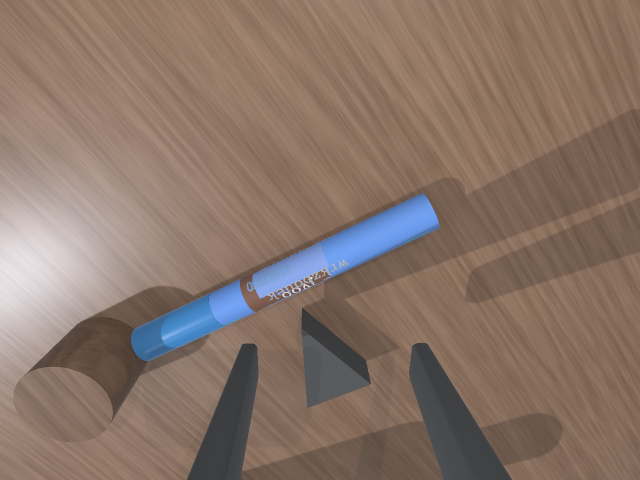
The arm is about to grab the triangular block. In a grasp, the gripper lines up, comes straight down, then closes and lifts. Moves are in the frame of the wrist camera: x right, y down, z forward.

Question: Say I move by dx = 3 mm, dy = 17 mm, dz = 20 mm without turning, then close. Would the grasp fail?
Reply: Yes

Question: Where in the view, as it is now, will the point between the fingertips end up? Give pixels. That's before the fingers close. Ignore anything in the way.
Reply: (340, 384)
